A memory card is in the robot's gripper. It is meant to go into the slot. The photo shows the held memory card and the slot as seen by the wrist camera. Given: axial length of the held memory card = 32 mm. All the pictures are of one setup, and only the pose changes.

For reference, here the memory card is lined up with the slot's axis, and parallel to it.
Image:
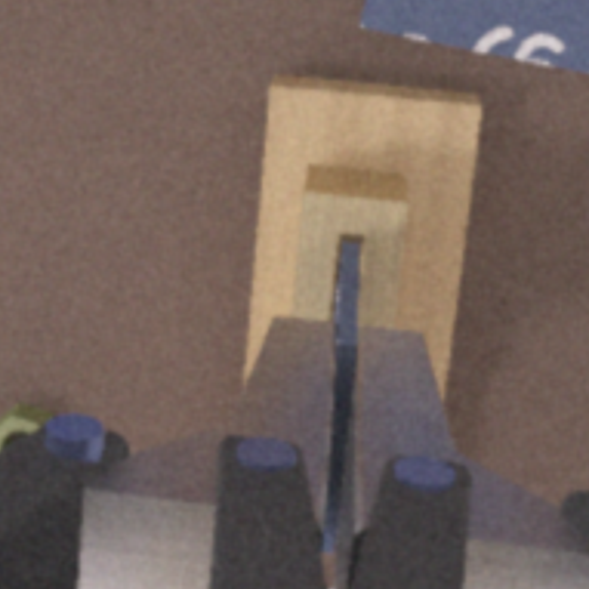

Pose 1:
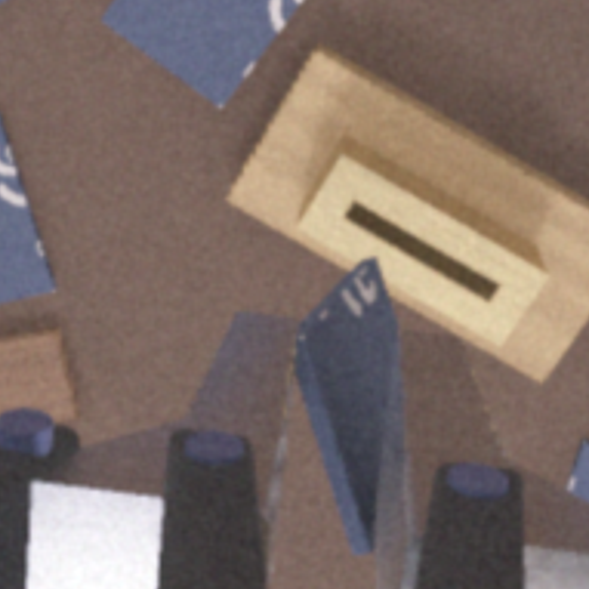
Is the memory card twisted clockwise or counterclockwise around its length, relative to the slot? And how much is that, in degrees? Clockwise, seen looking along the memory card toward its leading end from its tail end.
clockwise, 41°

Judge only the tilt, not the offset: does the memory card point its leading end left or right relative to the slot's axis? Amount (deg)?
right, 14°

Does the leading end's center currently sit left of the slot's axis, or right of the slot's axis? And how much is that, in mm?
left, 4.4 mm

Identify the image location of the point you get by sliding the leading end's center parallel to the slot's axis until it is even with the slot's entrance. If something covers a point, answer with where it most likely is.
(393, 269)

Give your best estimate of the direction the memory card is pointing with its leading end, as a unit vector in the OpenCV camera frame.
[0.36, -0.18, 0.92]

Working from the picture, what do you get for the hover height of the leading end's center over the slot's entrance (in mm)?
29.2 mm

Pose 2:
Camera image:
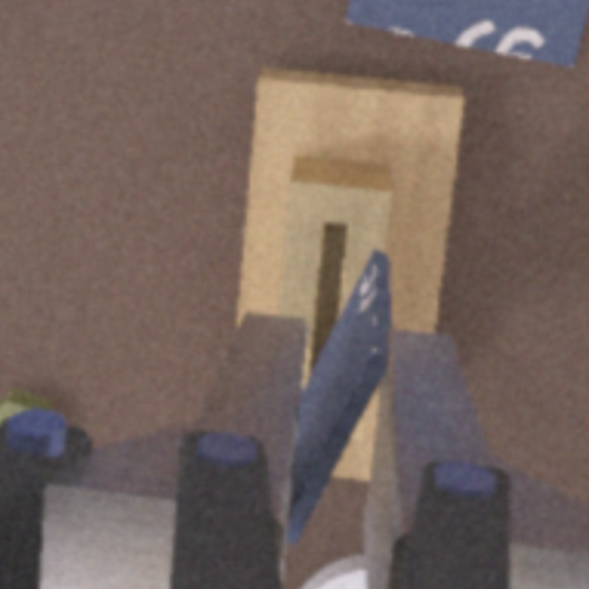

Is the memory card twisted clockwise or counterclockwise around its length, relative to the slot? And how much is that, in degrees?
clockwise, 19°

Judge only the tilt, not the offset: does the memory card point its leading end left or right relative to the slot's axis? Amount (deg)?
0°

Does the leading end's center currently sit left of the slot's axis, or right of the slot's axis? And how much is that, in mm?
right, 1.9 mm

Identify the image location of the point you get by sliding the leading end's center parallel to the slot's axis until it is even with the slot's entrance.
(341, 314)

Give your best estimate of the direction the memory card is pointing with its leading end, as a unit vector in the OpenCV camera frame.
[0.12, -0.24, 0.96]

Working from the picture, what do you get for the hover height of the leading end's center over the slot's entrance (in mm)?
6.1 mm

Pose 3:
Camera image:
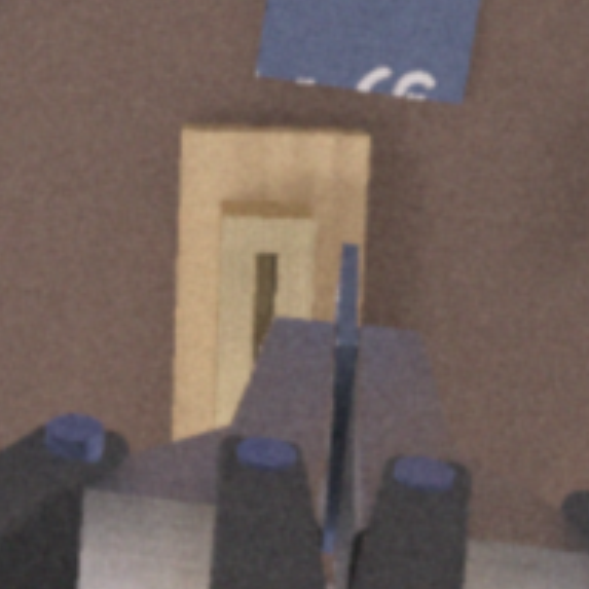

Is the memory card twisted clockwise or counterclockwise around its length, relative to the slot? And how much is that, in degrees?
clockwise, 3°

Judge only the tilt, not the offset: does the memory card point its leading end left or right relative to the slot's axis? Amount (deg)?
right, 9°

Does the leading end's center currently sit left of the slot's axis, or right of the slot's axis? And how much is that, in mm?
right, 10.2 mm

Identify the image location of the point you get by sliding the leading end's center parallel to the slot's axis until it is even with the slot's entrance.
(327, 296)

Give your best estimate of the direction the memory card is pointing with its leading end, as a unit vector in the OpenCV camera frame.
[0.12, -0.24, 0.96]

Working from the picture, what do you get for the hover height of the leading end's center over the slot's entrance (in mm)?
17.8 mm

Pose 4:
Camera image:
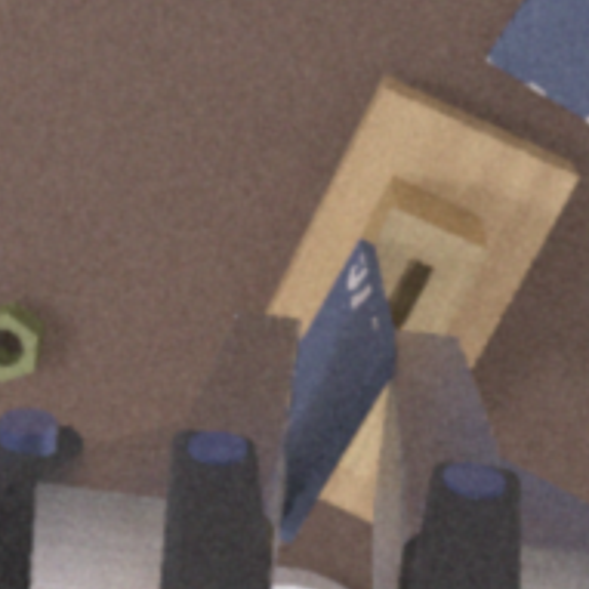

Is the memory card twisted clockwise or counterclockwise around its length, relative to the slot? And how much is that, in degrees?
clockwise, 3°

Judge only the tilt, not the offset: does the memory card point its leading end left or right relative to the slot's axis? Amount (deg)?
left, 5°

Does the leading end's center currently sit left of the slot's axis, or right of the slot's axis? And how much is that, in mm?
left, 7.3 mm

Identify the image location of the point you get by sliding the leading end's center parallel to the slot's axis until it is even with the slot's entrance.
(322, 317)

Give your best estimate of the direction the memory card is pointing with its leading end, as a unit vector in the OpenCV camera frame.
[0.04, -0.30, 0.95]

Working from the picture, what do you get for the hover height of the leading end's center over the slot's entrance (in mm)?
0.3 mm

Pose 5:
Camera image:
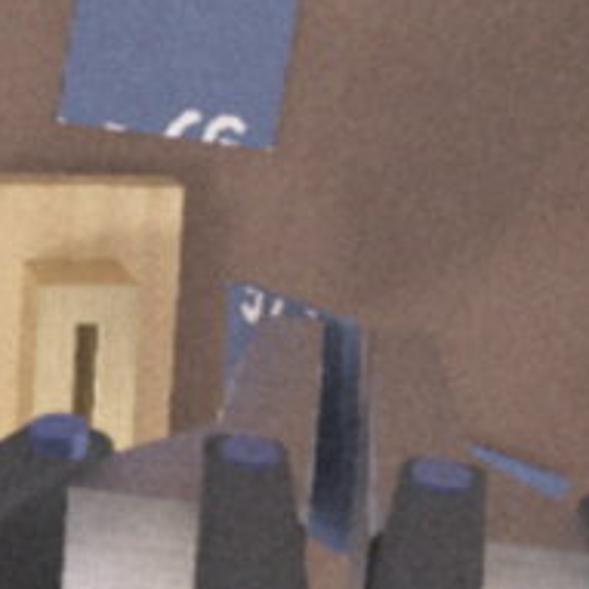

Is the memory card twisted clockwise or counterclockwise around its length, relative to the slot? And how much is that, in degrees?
0°

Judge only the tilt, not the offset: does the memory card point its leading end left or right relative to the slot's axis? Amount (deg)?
left, 5°

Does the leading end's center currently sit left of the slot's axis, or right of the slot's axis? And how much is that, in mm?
right, 17.7 mm

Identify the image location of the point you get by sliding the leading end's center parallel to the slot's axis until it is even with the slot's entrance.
(215, 355)

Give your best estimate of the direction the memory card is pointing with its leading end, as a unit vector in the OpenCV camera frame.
[-0.36, -0.04, 0.93]

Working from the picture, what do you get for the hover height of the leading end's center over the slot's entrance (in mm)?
8.0 mm

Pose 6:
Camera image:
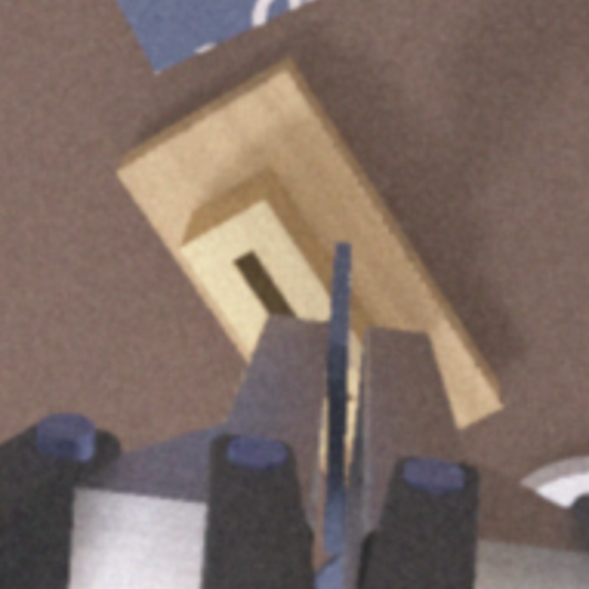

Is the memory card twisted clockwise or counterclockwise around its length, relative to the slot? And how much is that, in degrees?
clockwise, 32°

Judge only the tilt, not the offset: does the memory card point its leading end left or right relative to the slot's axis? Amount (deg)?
right, 1°

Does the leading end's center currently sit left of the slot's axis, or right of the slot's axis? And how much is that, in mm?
right, 6.1 mm

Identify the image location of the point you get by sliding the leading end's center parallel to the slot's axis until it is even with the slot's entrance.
(341, 317)

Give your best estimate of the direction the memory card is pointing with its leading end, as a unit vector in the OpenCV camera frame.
[0.12, -0.24, 0.96]

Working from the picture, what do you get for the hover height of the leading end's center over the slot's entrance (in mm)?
4.3 mm

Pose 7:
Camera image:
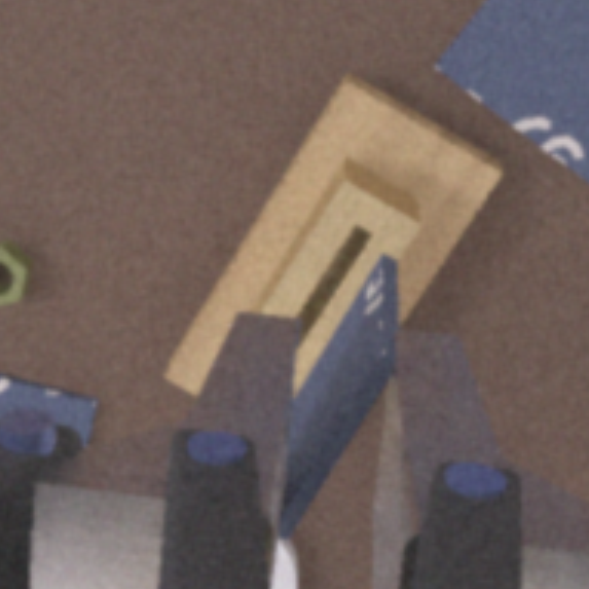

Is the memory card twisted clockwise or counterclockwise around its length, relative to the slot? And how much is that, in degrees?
counterclockwise, 2°

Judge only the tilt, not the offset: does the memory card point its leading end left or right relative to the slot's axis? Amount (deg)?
0°

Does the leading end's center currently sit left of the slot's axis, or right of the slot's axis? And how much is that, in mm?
right, 3.2 mm

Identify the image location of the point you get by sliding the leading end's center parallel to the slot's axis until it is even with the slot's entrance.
(346, 259)

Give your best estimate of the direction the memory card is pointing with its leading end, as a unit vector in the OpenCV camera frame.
[0.13, -0.23, 0.96]

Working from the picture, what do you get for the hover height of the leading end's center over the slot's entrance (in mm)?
29.0 mm
